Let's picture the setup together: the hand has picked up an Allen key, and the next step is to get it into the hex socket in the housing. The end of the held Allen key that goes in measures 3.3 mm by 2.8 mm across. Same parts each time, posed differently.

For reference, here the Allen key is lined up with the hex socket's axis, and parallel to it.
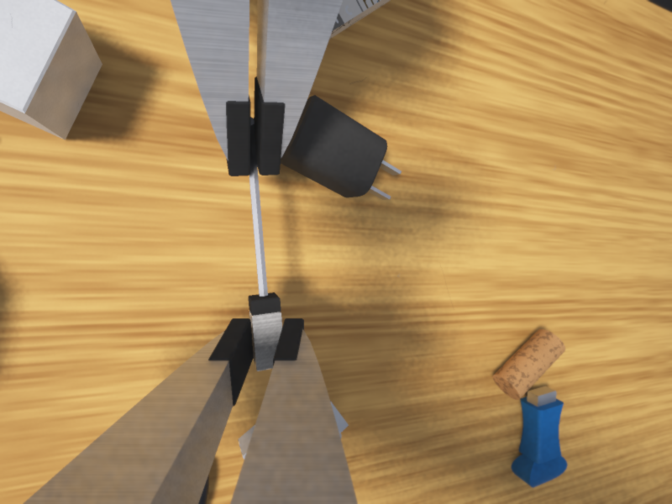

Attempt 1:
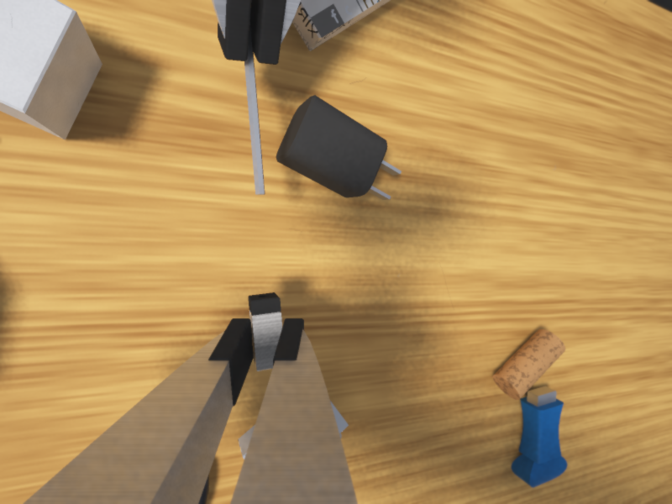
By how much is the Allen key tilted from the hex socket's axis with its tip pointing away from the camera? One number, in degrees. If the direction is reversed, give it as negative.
0

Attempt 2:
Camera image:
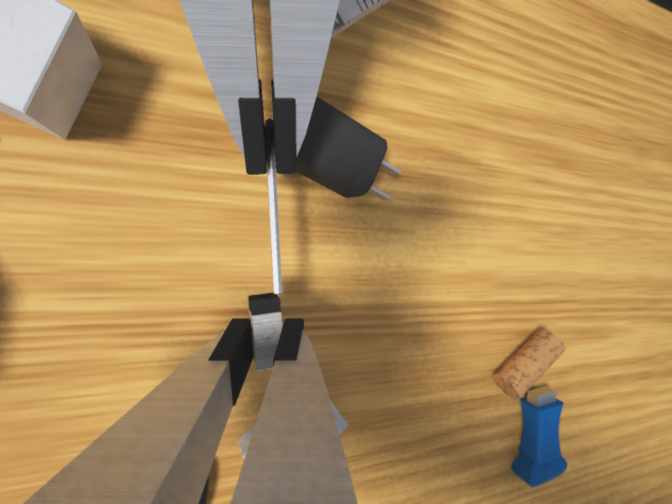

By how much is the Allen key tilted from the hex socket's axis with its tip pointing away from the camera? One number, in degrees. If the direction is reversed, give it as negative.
-2

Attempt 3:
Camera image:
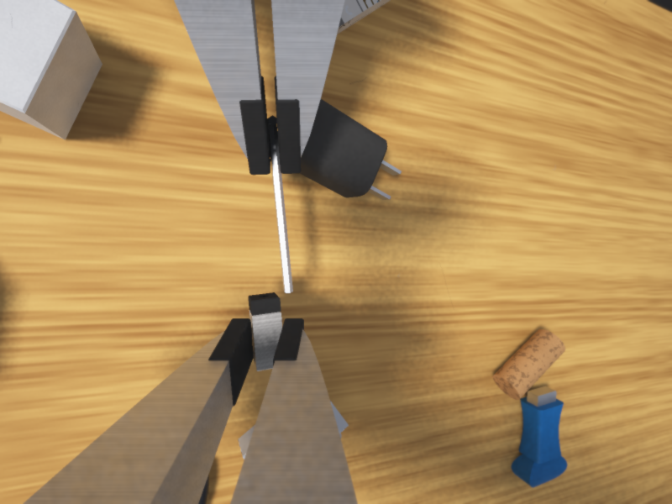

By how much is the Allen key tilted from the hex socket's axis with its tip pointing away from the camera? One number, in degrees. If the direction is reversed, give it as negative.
+2

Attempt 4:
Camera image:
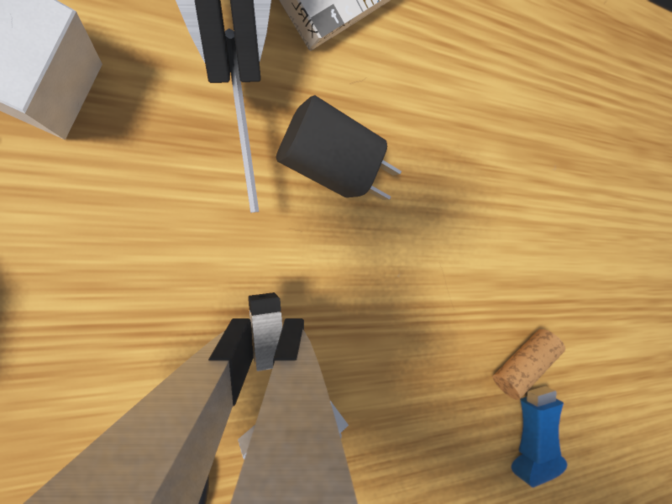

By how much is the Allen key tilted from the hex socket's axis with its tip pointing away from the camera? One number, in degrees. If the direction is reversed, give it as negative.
0
